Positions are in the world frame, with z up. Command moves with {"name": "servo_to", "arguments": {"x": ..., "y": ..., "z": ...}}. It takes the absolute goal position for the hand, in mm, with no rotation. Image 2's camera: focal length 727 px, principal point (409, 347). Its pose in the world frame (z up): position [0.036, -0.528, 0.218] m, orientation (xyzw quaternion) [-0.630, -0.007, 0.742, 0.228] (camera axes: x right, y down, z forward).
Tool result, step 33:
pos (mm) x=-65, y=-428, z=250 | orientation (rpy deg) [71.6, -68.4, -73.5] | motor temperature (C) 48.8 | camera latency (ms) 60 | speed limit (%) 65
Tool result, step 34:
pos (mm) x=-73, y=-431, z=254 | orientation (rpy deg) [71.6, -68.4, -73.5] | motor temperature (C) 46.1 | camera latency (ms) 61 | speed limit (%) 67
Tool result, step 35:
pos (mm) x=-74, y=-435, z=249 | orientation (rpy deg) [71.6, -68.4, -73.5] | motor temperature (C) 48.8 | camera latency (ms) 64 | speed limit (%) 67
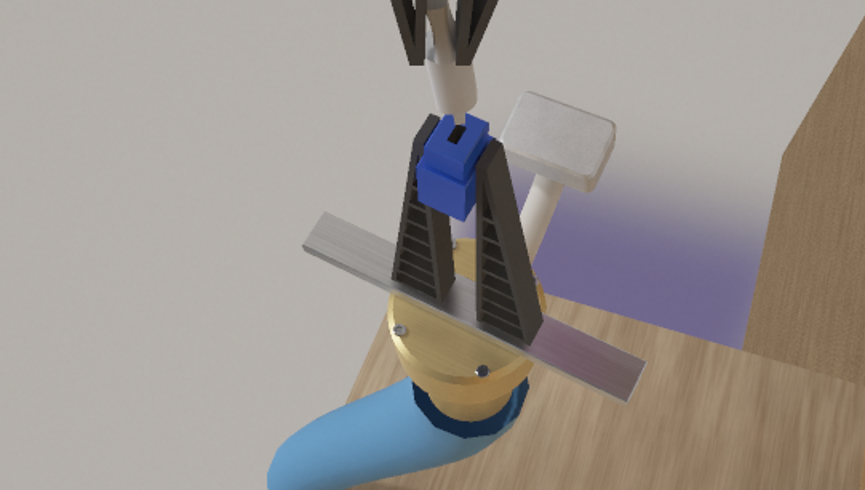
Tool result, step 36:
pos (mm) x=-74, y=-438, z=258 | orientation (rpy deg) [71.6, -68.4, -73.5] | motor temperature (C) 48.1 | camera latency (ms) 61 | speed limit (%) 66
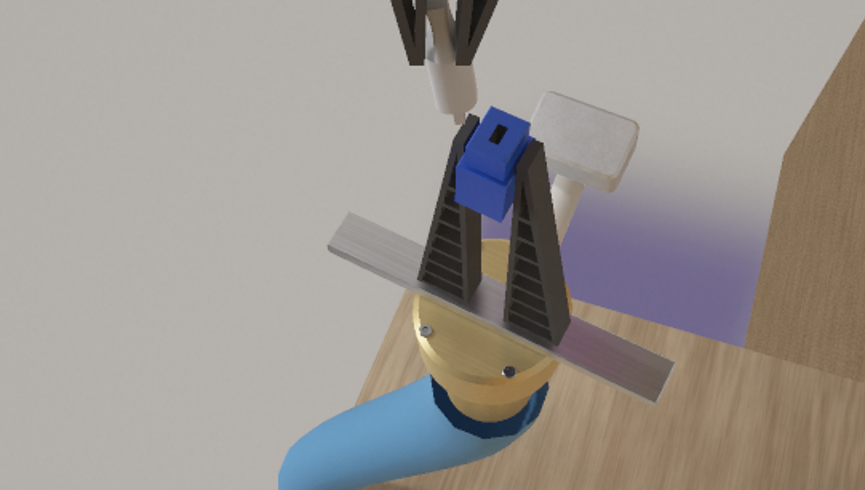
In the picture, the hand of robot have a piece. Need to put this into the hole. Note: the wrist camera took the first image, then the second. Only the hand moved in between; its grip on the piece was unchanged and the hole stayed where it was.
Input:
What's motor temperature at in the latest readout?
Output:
48.1 C
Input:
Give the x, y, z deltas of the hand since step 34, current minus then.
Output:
x=-1, y=-7, z=4
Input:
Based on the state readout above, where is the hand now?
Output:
x=-74, y=-438, z=258
